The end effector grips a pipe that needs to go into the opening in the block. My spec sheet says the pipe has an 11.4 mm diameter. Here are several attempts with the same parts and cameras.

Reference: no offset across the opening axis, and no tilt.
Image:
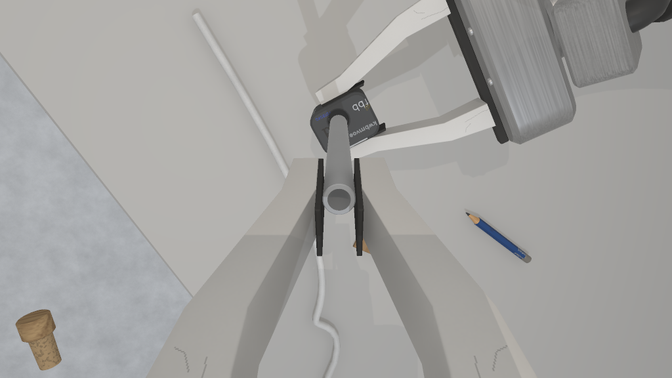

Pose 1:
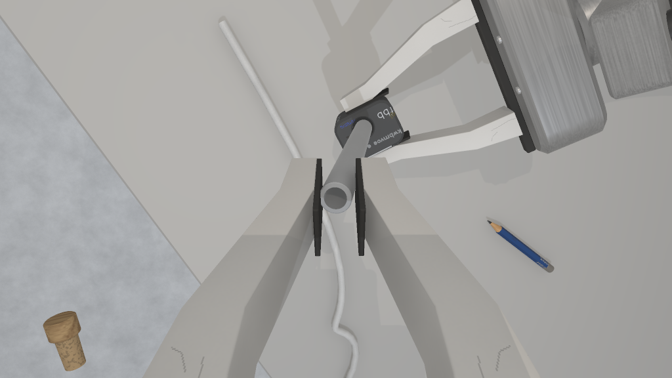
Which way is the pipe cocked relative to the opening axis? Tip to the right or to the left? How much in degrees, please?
Right, 6°
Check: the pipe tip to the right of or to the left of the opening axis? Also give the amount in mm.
0.0 mm
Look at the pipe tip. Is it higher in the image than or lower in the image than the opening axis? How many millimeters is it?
Higher, 1.9 mm
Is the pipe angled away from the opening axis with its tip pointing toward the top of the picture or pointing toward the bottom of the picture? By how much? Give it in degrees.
Down, 1°
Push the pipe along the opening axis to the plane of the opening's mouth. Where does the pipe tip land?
(363, 125)

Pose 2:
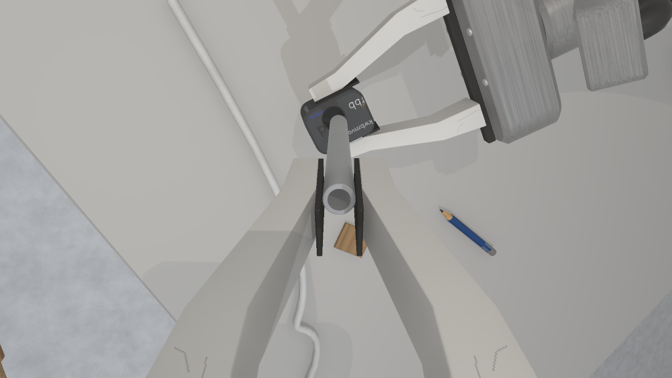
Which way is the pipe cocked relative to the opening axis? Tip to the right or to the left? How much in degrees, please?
Right, 9°
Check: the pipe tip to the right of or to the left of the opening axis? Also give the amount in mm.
Right, 2.8 mm
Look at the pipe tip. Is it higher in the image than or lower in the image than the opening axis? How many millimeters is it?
Lower, 3.1 mm
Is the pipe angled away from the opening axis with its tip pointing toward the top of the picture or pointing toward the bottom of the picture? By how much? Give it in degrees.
Down, 1°
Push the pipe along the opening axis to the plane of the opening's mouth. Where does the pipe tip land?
(338, 122)

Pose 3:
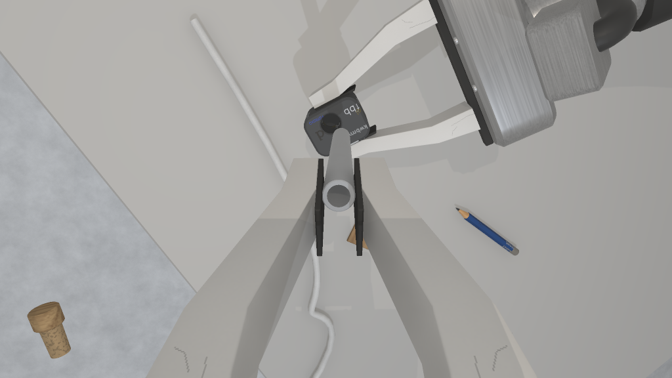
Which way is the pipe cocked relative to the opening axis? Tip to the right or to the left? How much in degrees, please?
Right, 1°
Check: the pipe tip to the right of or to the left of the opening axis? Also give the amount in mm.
Right, 7.4 mm
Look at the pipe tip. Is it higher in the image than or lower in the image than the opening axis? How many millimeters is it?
Lower, 2.9 mm
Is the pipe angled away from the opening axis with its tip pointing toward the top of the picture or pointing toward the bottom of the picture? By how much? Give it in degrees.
Down, 6°
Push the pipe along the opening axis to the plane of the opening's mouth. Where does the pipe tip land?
(341, 127)

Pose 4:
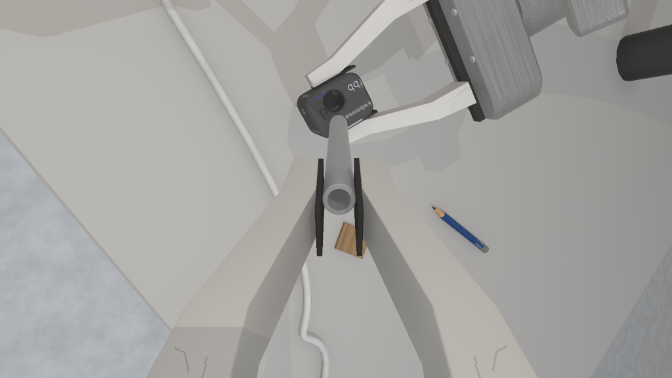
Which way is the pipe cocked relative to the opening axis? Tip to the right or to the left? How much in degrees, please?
Right, 15°
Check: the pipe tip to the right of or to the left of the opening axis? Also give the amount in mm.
Right, 0.2 mm
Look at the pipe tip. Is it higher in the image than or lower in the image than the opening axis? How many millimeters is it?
Lower, 14.5 mm
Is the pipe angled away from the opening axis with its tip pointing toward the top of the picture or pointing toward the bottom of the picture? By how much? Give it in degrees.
Up, 7°
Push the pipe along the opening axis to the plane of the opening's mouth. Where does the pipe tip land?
(334, 122)

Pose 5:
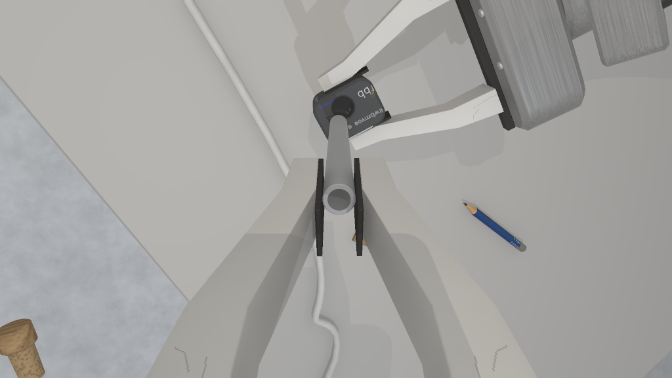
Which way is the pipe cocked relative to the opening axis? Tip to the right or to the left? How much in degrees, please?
Right, 4°
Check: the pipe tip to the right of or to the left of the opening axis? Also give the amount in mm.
Left, 3.2 mm
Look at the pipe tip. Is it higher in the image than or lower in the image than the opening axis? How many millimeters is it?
Lower, 10.1 mm
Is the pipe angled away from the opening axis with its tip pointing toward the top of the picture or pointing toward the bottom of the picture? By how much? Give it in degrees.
0°
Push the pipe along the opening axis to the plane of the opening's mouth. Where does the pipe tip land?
(338, 123)

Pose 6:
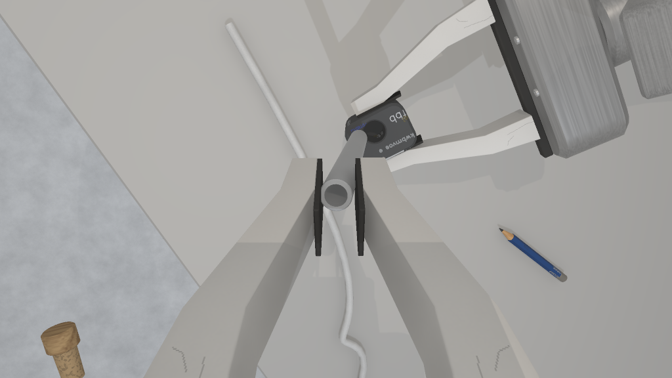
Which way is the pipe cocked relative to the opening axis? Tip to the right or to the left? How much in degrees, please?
Right, 4°
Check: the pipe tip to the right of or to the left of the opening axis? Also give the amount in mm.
Left, 10.5 mm
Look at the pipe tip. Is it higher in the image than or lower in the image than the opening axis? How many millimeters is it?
Lower, 4.2 mm
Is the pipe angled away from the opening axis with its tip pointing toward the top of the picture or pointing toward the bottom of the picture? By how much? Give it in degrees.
Down, 3°
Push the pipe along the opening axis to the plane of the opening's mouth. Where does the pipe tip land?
(358, 138)
